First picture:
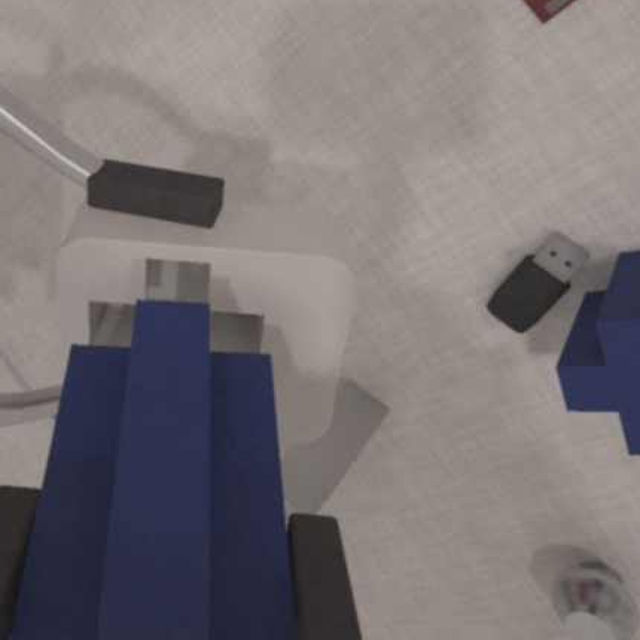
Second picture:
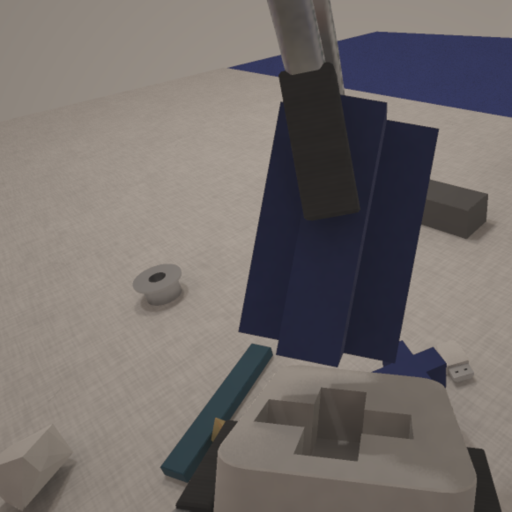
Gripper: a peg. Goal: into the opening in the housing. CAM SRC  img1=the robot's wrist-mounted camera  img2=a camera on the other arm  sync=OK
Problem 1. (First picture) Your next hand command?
Swing the peg's rear end 3 degrees to the left and 5 degrees nearer to the camera, pivoting on its leading end. Shift the peg 6 mm further from the camera. Then slide it straight in.

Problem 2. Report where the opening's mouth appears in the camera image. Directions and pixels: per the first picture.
x=174, y=332

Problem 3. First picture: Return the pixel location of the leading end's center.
x=170, y=372

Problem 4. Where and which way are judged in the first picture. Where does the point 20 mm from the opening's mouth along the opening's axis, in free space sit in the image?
x=166, y=398

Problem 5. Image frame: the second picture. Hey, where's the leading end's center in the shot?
x=319, y=341

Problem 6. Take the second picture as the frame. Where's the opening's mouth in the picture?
x=336, y=417

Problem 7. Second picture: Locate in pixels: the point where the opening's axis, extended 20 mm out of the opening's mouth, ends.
x=342, y=339

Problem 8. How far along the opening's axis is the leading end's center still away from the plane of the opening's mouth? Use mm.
19 mm

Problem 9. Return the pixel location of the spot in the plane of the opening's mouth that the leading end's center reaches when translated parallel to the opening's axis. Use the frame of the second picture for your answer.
x=313, y=414

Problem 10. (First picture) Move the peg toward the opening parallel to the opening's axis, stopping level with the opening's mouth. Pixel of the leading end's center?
x=177, y=311
